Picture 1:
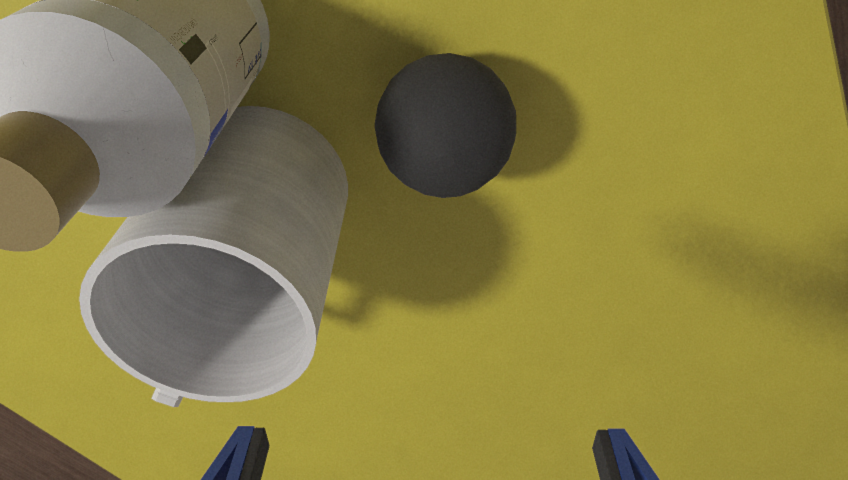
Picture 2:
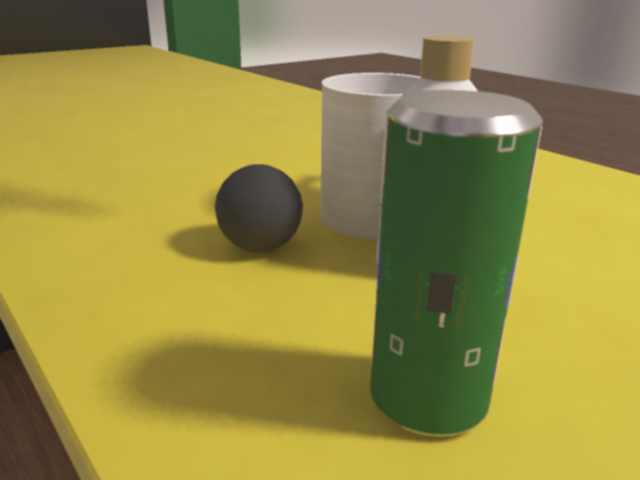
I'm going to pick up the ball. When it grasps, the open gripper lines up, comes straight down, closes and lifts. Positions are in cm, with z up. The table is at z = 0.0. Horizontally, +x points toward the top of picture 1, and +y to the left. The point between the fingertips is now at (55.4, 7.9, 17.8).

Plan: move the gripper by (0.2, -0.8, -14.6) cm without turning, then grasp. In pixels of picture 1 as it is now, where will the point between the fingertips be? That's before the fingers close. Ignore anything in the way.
(450, 130)

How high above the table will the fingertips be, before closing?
3.2 cm

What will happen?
It's held firmly, and lifts cleanly.

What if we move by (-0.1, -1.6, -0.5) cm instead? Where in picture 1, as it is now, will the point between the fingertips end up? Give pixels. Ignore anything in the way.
(500, 419)

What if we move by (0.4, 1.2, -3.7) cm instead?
(385, 305)
